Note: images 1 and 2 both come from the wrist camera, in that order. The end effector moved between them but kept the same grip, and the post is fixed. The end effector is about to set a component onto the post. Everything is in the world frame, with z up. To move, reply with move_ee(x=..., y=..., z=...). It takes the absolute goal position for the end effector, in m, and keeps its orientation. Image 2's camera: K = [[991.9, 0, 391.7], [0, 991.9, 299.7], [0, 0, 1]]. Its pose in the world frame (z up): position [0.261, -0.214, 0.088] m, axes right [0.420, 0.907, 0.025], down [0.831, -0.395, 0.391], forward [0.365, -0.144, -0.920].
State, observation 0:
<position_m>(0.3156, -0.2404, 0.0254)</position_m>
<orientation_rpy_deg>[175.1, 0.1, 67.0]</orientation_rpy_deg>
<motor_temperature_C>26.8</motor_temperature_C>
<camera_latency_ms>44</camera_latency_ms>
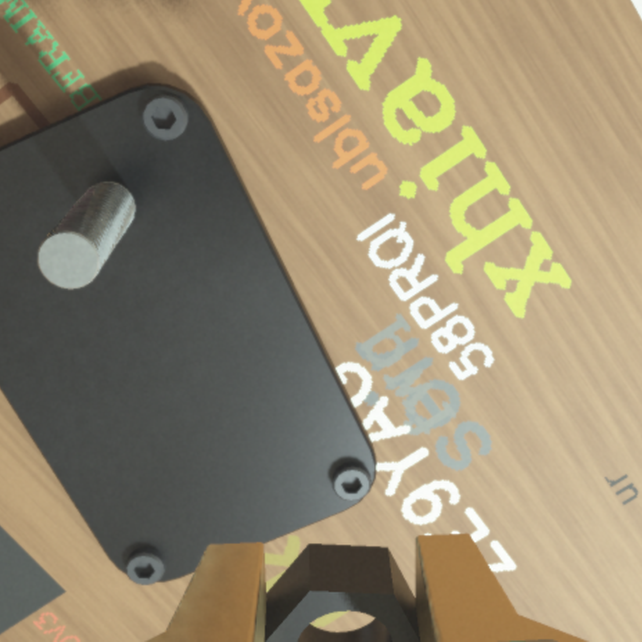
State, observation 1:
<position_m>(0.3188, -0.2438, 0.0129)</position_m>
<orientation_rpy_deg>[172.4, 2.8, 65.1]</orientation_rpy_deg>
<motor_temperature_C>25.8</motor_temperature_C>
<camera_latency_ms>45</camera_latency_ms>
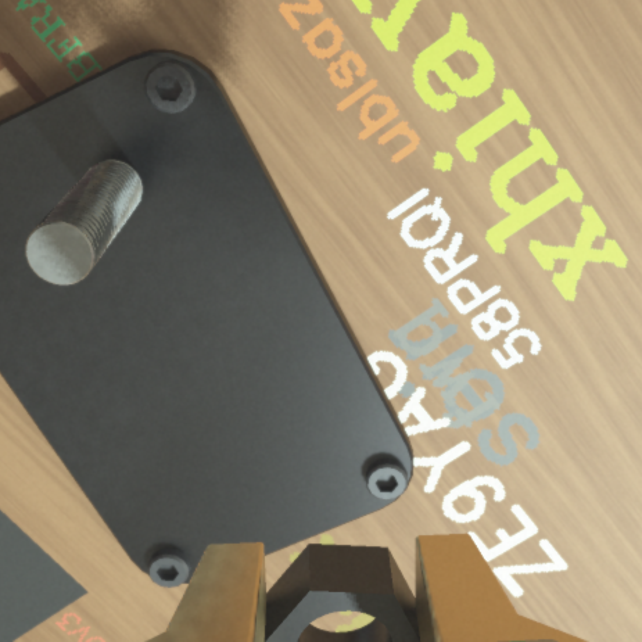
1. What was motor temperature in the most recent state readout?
25.8 C

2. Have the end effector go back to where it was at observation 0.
move_ee(x=0.3156, y=-0.2404, z=0.0254)

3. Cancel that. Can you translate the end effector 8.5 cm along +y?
move_ee(x=0.3188, y=-0.1588, z=0.0129)
